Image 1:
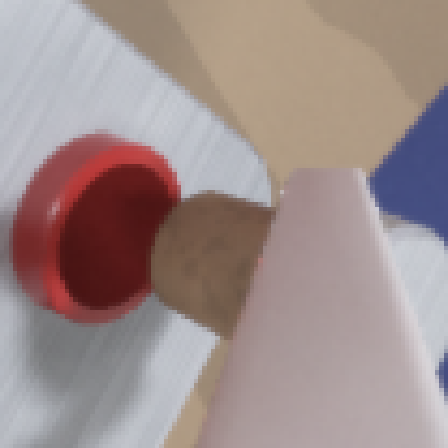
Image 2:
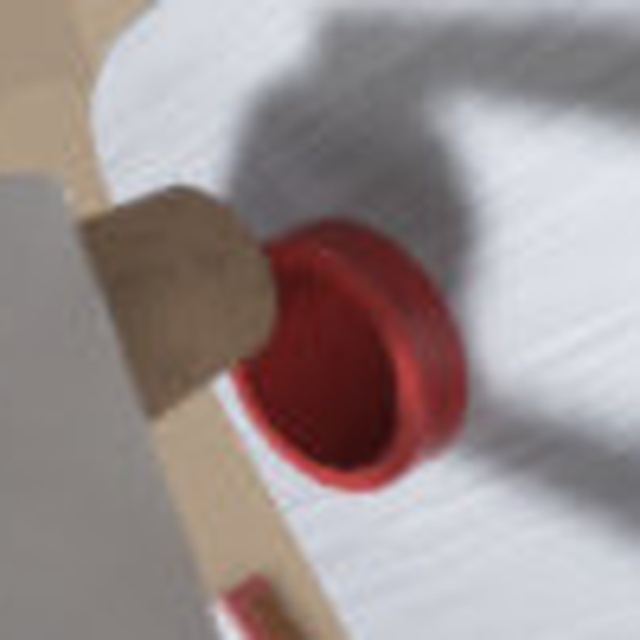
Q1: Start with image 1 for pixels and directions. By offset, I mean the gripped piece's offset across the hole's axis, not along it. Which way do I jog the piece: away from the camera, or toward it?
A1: toward
